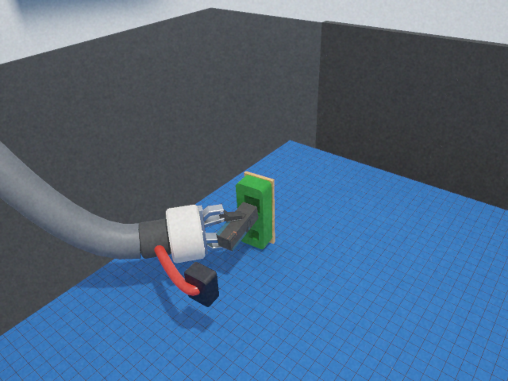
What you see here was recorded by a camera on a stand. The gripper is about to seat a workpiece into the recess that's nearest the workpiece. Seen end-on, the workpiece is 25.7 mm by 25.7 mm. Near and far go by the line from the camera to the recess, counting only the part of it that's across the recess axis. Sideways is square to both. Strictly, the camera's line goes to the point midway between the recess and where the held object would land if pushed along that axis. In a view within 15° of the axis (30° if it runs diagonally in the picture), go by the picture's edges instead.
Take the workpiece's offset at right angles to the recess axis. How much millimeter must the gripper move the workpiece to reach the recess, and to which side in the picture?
5 mm to the left

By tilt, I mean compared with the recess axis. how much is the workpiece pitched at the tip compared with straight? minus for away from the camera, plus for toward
+7°

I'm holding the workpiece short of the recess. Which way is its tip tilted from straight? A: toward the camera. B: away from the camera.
A
